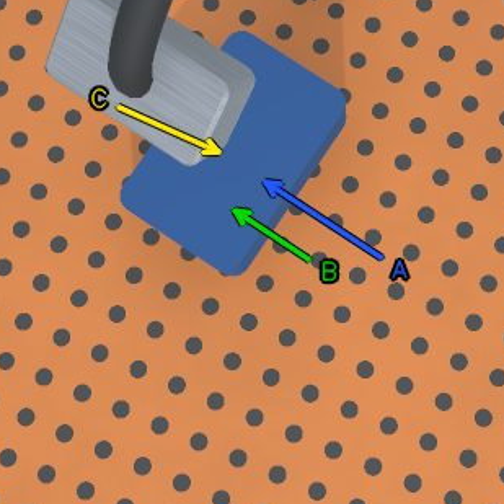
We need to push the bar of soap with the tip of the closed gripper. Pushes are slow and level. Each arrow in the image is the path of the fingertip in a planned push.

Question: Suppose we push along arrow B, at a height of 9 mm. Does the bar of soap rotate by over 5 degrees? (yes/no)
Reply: yes
